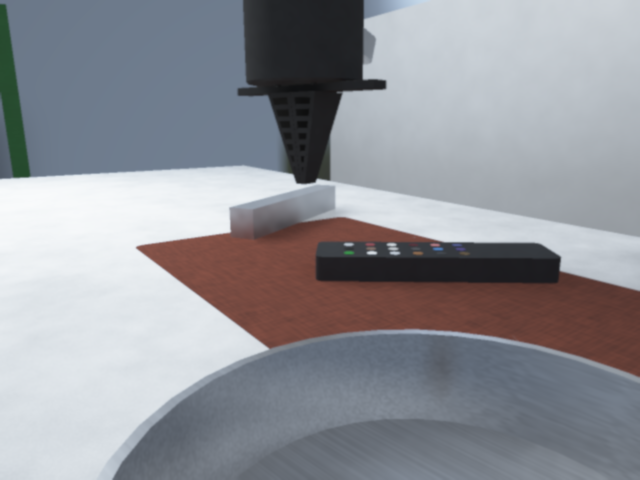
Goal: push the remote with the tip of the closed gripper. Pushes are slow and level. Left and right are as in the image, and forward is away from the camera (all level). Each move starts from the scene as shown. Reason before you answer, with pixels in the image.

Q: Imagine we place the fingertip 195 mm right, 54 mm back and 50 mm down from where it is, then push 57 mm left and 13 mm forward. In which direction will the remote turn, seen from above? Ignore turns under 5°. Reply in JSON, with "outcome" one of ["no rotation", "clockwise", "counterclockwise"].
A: Center of mass: [431, 261]
Path: [591, 265] to [501, 260]
The line of the push goes through the center of mass.
That leaves almost no lever to turn it.
Answer: {"outcome": "no rotation"}

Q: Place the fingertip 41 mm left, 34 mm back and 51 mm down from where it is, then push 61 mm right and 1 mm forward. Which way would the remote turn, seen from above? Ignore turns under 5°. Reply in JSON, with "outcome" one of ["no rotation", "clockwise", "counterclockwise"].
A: Center of mass: [431, 261]
Path: [248, 260] to [334, 259]
The line of the push goes through the center of mass.
That leaves almost no lever to turn it.
Answer: {"outcome": "no rotation"}

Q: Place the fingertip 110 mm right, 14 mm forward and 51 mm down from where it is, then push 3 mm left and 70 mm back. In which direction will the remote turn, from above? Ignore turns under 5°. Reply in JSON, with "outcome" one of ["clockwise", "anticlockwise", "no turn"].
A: Center of mass: [431, 261]
Path: [442, 243] to [463, 268]
Looking along the push, its line passes 17 mm left of the center of mass.
Pushing on the left turns it clockwise.
Answer: {"outcome": "clockwise"}

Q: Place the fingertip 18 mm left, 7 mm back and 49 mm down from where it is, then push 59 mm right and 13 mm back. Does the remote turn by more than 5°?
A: Center of mass: [431, 261]
Path: [283, 247] to [361, 251]
The line of the push goes through the center of mass.
That leaves almost no lever to turn it.
Answer: No

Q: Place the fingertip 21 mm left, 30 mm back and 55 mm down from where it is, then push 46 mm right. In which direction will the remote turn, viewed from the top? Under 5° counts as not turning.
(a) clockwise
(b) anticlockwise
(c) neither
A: Center of mass: [431, 261]
Path: [277, 264] to [340, 263]
The line of the push goes through the center of mass.
That leaves almost no lever to turn it.
Answer: c

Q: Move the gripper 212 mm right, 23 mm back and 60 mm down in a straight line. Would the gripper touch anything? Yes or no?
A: Path of the gripper's tip: [306, 183] to [591, 266]
Height above the table: 62 mm to 2 mm
After 163 mm, a finger hits the remote at [517, 242].
Answer: Yes
